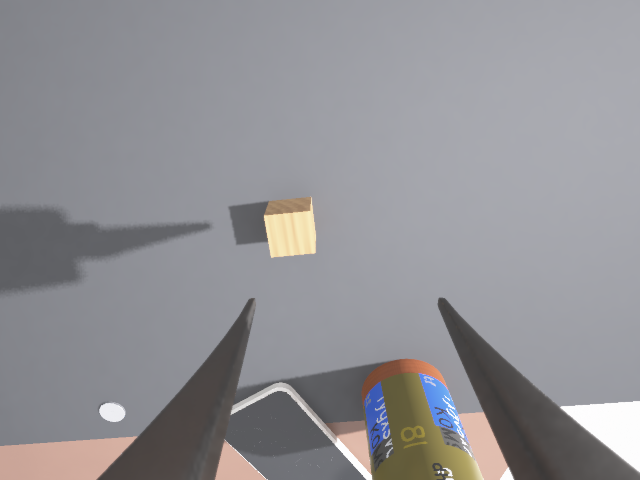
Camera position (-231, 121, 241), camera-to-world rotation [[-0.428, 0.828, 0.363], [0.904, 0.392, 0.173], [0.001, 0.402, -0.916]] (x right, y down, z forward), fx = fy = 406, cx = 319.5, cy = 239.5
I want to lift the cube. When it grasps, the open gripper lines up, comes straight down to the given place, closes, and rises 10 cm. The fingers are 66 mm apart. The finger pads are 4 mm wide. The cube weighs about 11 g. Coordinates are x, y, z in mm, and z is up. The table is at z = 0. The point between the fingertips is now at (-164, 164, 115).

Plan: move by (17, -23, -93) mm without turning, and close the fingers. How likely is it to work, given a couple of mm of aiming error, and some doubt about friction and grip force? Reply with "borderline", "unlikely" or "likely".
likely

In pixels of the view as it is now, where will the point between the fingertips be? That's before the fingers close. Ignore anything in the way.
(287, 223)

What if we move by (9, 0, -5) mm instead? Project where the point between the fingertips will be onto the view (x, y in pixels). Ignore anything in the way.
(335, 313)

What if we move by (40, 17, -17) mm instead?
(338, 364)

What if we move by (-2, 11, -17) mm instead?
(370, 284)

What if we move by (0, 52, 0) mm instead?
(467, 351)

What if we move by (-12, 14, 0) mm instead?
(395, 290)

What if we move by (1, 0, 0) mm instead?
(346, 304)

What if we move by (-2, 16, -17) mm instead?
(381, 288)

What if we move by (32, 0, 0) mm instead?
(309, 364)
